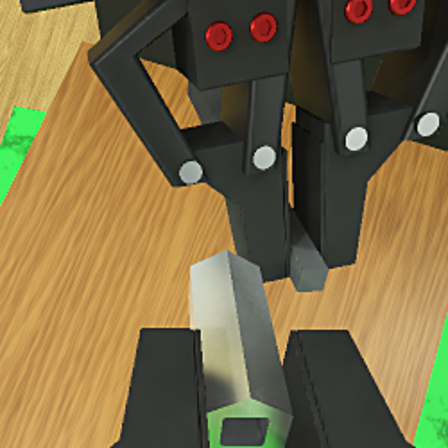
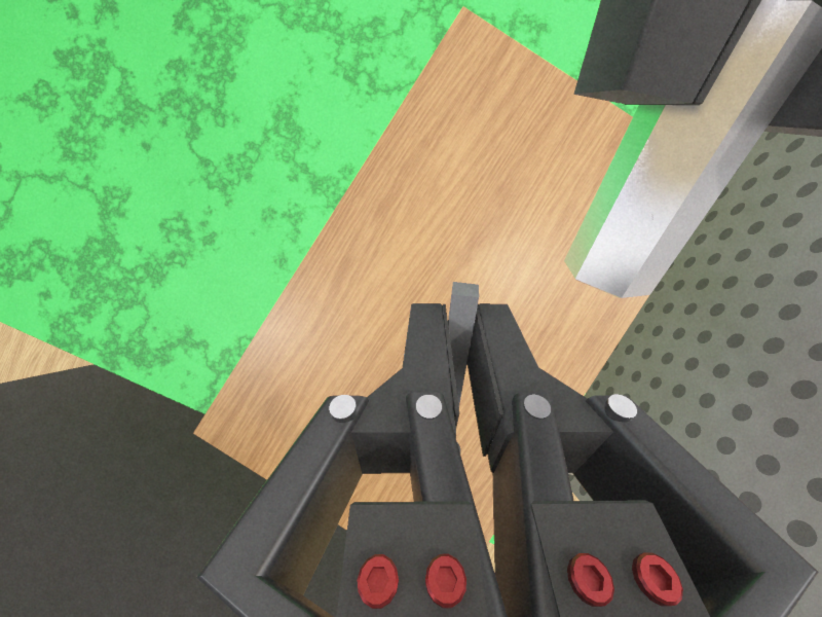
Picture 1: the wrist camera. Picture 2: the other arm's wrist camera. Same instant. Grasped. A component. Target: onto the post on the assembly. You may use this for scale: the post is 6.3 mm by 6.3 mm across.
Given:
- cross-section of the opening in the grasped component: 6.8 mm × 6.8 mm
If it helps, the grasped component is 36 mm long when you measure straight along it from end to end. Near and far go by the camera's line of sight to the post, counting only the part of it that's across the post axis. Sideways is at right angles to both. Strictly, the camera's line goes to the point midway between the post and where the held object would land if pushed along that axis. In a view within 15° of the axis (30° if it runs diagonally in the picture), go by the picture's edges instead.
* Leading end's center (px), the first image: (222, 281)
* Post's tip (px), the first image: (312, 280)
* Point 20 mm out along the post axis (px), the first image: (345, 341)
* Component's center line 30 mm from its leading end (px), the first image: (239, 398)
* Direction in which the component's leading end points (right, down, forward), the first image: [0.00, -0.68, 0.74]
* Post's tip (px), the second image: (465, 289)
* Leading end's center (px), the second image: (603, 278)
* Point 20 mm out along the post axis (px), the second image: (478, 203)
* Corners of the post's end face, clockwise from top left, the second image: (452, 281), (478, 284), (479, 297), (451, 294)
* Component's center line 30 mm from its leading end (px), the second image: (717, 81)
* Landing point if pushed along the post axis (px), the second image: (584, 325)
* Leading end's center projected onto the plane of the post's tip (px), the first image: (212, 250)

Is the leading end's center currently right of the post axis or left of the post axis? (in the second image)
Right

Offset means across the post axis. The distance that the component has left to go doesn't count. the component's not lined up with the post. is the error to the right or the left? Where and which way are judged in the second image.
to the right

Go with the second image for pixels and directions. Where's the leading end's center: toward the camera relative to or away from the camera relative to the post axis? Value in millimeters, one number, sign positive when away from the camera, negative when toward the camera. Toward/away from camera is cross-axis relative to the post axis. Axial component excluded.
-3.2

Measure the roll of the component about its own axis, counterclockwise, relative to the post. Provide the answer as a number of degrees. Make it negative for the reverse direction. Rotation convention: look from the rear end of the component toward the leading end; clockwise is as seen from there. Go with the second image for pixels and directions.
1

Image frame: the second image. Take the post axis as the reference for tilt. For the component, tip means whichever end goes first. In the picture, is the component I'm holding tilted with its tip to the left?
Yes

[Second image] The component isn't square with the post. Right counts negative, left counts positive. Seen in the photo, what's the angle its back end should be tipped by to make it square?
7°
